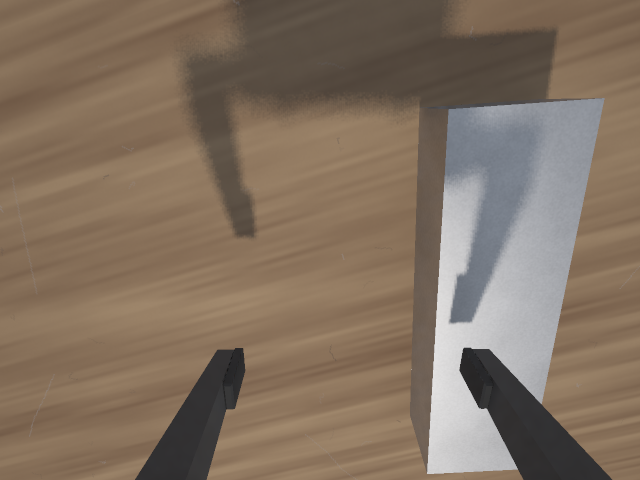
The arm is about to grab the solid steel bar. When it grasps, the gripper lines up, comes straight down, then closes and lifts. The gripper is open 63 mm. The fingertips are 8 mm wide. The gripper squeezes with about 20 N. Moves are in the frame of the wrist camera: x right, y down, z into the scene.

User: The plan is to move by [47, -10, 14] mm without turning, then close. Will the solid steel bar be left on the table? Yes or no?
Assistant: No

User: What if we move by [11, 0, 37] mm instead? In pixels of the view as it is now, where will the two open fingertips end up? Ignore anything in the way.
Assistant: [293, 327] and [452, 327]

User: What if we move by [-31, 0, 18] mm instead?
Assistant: [166, 341] and [350, 340]
